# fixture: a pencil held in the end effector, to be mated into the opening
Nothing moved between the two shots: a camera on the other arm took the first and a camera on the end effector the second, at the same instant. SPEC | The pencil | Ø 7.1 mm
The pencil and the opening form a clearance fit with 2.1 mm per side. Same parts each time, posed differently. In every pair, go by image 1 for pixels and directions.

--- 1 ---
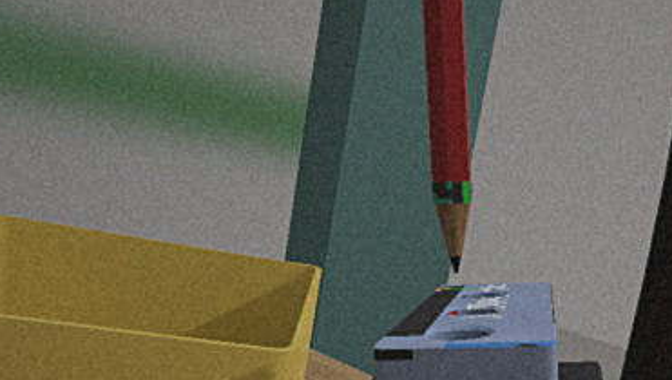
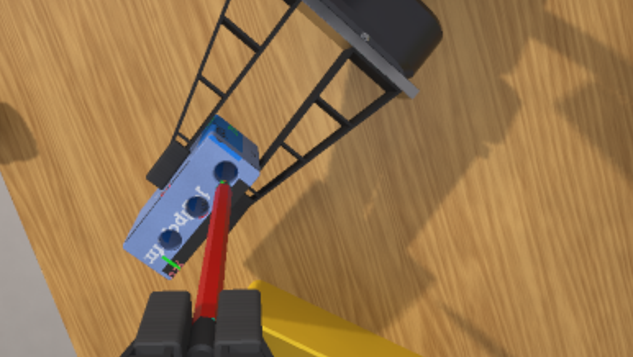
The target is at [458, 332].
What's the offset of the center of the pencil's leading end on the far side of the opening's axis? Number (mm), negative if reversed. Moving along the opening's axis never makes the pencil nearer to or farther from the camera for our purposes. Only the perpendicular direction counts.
0.0
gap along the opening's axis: 10.5 mm

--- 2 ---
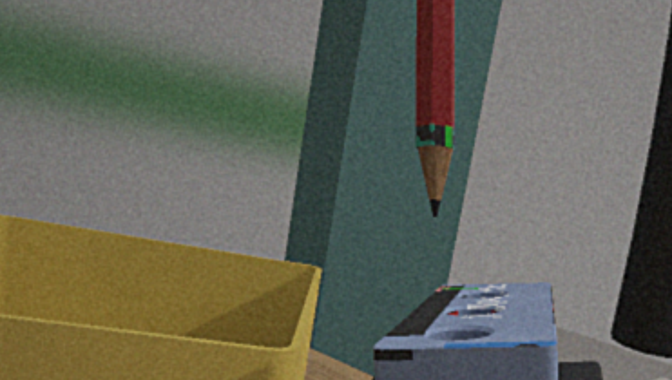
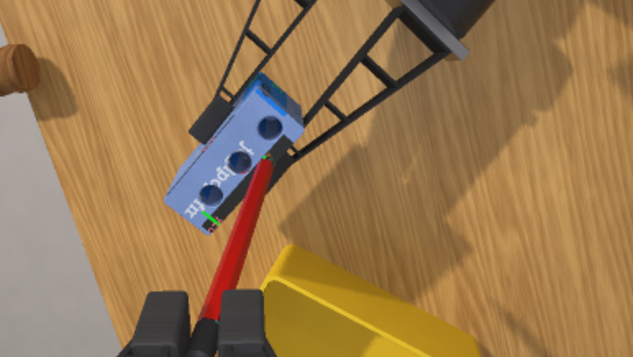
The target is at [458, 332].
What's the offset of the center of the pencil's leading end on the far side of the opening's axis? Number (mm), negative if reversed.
+4.8
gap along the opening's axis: 20.0 mm

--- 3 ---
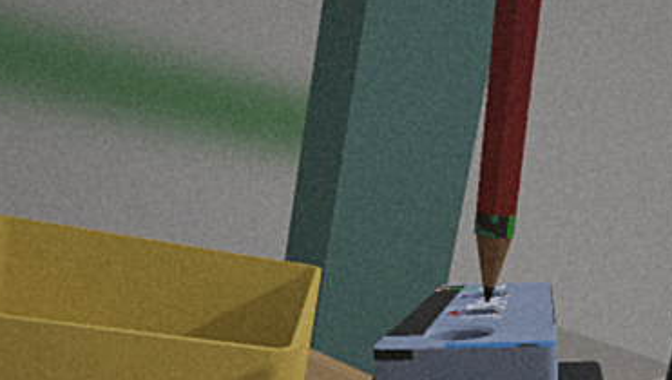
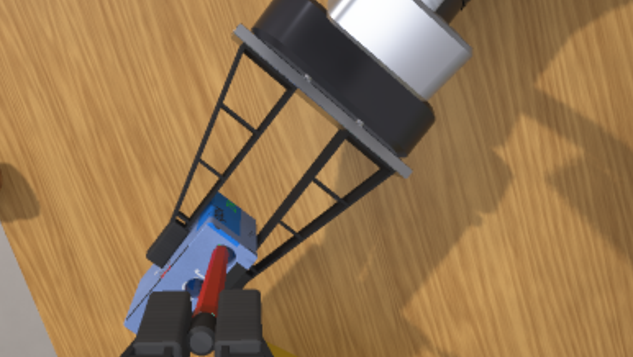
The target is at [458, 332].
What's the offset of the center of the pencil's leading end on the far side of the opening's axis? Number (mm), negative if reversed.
-6.6
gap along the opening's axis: 6.3 mm

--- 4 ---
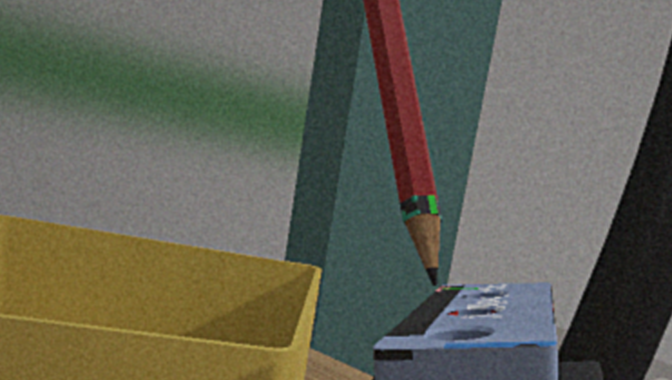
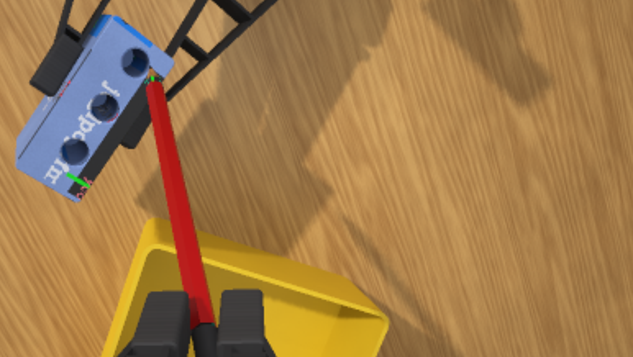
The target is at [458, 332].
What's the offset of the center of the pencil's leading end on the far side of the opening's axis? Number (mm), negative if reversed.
-1.5
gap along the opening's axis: 8.7 mm

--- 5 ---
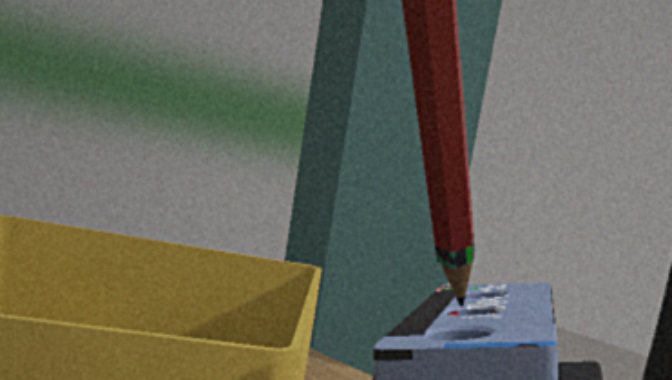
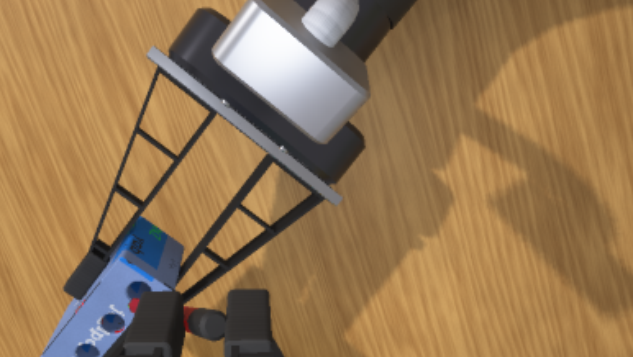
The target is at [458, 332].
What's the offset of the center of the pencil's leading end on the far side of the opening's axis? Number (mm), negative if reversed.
+4.8
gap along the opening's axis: 3.9 mm

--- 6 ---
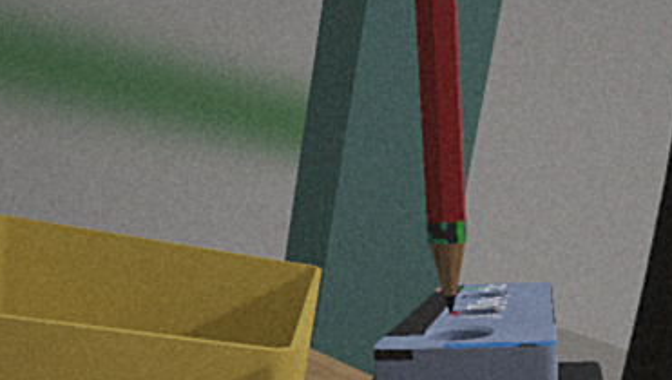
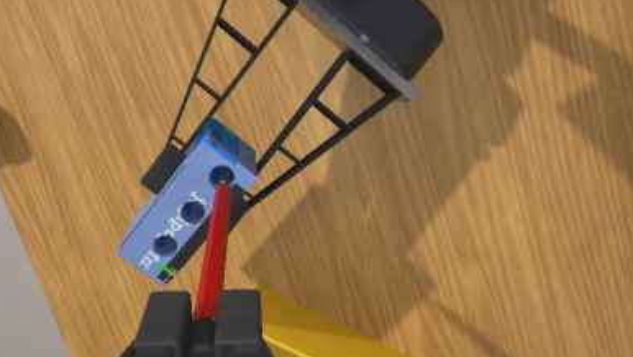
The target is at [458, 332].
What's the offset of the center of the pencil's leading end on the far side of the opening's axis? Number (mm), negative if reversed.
-1.1
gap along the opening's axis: 4.0 mm
